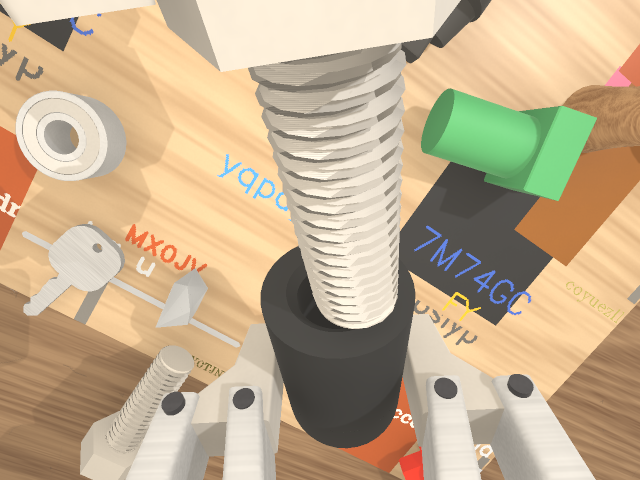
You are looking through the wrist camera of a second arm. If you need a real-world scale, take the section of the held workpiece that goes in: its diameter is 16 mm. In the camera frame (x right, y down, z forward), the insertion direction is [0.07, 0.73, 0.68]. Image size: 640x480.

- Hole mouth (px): (336, 288)
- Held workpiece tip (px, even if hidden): (355, 293)
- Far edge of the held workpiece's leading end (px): (353, 263)
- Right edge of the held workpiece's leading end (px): (394, 290)
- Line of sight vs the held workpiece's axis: 33°
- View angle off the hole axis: 40°
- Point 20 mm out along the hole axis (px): (331, 211)
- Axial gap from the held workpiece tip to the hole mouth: 3.6 mm
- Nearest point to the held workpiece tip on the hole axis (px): (335, 276)
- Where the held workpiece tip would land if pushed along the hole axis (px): (355, 304)
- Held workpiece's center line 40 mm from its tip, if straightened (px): (353, 72)
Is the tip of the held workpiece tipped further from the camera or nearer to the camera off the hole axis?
Further
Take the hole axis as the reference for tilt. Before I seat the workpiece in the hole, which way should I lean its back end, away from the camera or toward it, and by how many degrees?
Away from the camera, by 5 degrees.
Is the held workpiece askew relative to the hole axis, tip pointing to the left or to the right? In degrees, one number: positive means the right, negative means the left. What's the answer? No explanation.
+4
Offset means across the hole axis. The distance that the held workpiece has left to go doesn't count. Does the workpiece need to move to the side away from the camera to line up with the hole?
Yes
